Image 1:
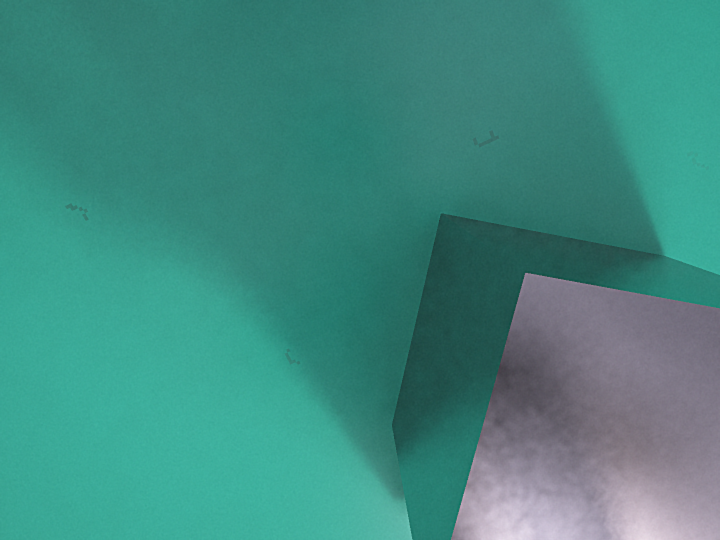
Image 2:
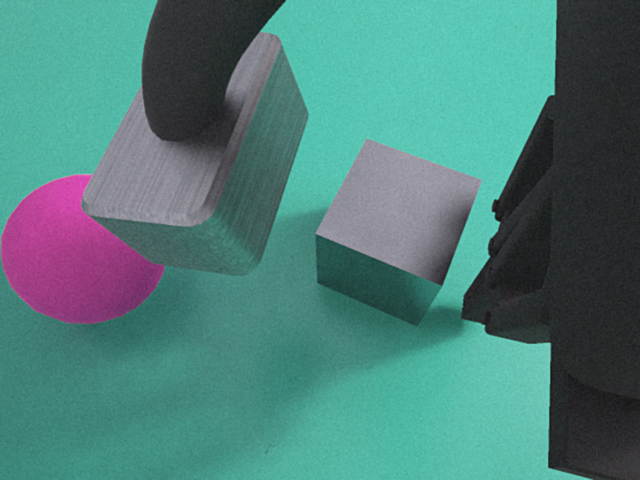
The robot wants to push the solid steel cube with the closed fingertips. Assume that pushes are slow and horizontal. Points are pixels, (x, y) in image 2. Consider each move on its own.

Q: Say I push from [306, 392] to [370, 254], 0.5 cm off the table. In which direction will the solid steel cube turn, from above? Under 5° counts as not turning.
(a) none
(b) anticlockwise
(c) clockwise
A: c

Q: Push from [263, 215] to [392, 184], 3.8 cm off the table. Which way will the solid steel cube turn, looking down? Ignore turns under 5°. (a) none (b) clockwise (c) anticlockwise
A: b
